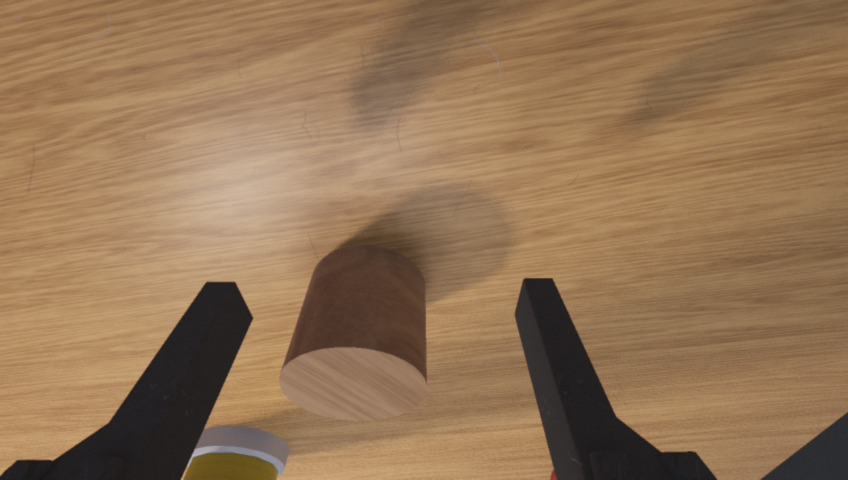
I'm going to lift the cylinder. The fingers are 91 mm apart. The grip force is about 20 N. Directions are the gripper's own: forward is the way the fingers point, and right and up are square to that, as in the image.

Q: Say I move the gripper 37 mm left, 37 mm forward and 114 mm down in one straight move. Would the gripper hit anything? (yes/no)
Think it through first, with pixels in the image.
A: Path of the gripper's tip: (381, 299) to (341, 375)
Height above the table: 63 mm to 26 mm
Nothing is in the way.
Answer: no

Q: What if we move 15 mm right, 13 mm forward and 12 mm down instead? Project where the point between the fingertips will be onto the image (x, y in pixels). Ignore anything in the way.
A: (426, 294)

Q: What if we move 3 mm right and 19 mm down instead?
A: (394, 333)

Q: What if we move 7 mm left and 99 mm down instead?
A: (383, 427)

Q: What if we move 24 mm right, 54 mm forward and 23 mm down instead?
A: (443, 245)
